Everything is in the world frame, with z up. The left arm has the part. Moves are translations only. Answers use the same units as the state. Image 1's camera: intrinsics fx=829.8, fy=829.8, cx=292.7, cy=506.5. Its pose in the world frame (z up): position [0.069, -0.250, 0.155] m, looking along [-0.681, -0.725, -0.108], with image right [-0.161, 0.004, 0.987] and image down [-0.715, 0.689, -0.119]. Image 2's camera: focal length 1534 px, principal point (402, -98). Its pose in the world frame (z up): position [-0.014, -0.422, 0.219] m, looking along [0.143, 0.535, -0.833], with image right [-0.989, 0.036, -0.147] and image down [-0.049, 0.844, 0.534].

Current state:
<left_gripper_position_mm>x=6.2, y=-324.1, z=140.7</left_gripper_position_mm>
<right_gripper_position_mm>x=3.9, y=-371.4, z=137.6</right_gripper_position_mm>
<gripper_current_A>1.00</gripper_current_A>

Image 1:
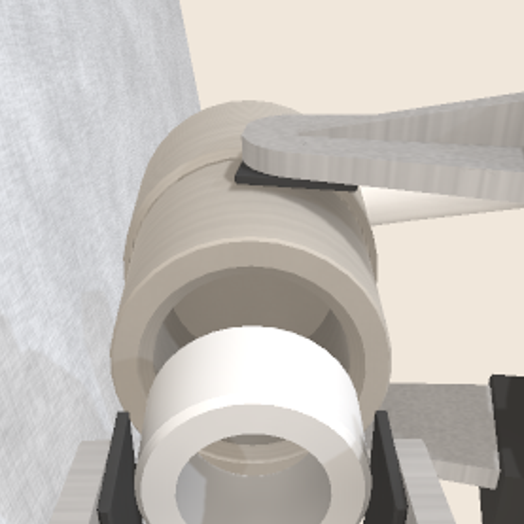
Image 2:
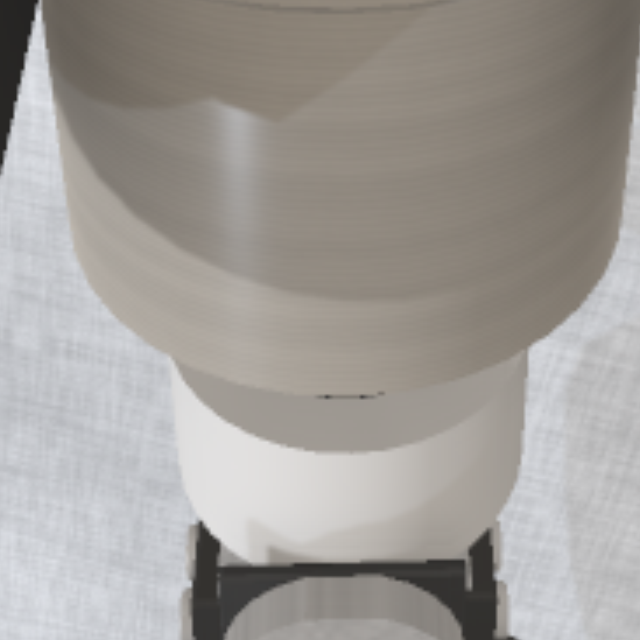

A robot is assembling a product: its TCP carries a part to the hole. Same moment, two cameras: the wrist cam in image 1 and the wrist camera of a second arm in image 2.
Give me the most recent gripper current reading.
1.00 A
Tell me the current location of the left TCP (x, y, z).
x=6.2, y=-324.1, z=140.7
